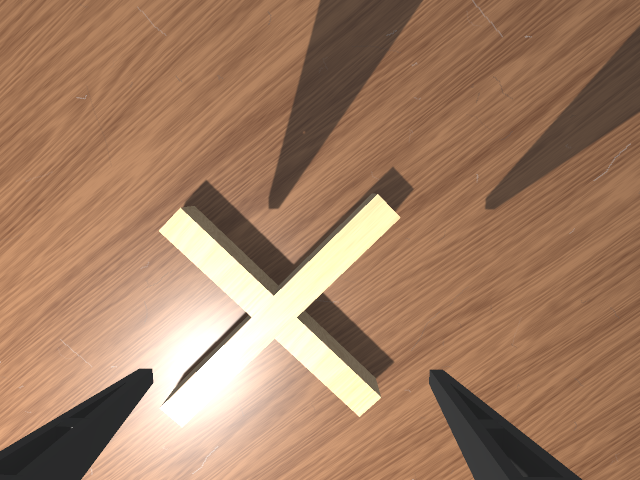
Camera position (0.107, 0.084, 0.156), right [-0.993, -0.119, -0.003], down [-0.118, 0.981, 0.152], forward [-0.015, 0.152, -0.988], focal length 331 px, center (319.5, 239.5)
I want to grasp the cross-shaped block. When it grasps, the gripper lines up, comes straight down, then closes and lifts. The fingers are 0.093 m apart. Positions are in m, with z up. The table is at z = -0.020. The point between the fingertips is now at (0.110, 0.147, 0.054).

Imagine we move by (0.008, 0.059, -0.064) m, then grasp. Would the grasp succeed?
No.

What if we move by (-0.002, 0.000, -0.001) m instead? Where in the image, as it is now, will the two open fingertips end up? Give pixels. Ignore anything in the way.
(160, 373) and (433, 374)

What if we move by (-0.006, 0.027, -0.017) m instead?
(186, 414) and (417, 415)

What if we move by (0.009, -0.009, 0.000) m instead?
(125, 348) and (405, 349)

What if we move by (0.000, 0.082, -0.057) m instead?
(199, 456) and (369, 456)

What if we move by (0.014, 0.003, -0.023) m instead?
(147, 347) and (376, 348)

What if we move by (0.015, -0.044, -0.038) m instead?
(166, 227) and (383, 228)

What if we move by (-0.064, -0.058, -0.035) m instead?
(353, 219) and (576, 219)
